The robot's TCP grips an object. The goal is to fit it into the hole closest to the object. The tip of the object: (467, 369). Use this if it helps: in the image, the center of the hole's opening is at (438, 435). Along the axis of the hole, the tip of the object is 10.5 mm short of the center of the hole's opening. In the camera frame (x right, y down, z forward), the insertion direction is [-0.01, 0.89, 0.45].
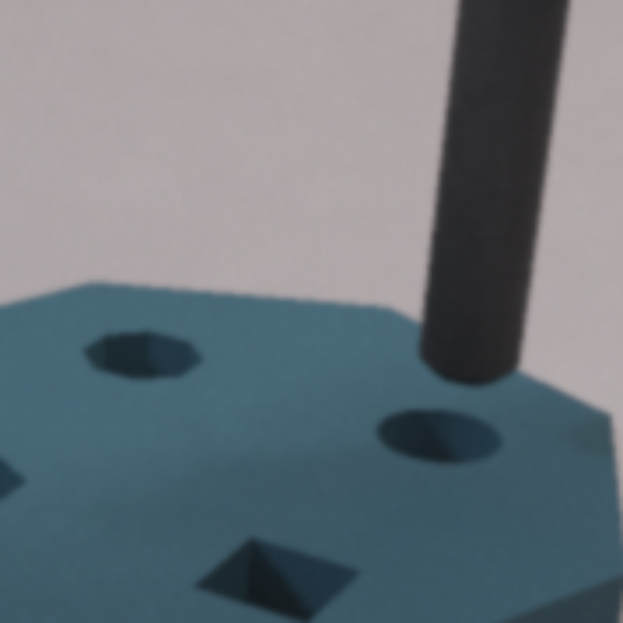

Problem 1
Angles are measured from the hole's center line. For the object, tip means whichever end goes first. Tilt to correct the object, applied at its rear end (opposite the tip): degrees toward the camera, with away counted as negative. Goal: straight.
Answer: -2°

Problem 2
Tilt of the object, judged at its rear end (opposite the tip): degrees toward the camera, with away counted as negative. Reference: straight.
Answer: 2°

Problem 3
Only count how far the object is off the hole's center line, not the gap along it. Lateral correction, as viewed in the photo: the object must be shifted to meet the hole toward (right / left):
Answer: Left

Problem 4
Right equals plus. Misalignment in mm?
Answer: 2 mm

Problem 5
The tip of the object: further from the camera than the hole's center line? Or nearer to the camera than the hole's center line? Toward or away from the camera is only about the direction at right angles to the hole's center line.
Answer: Nearer

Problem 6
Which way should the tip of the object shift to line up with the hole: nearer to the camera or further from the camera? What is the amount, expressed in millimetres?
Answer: 4 mm further

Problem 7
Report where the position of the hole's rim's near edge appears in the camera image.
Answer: (435, 462)

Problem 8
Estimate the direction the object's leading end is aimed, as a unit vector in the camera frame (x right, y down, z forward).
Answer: [-0.01, 0.87, 0.49]

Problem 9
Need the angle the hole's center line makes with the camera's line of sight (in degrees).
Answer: 64

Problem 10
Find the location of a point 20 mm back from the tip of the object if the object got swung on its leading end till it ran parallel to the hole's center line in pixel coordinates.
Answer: (486, 206)

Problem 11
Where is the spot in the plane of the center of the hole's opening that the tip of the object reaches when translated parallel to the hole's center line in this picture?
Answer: (458, 451)
